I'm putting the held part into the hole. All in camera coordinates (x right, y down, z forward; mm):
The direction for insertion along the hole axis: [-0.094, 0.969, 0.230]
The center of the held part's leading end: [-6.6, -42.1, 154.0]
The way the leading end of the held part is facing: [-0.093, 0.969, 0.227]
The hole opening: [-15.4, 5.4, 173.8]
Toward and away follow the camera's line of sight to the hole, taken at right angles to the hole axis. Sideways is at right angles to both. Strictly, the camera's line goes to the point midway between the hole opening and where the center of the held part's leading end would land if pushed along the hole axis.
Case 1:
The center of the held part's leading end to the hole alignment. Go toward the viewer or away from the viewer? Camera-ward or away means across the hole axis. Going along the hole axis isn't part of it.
away
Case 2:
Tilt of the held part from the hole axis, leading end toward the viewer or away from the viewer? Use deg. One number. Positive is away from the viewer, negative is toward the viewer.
-0.2
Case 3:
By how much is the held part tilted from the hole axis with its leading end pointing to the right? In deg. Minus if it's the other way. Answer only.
0.0
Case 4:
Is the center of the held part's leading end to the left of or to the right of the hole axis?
right
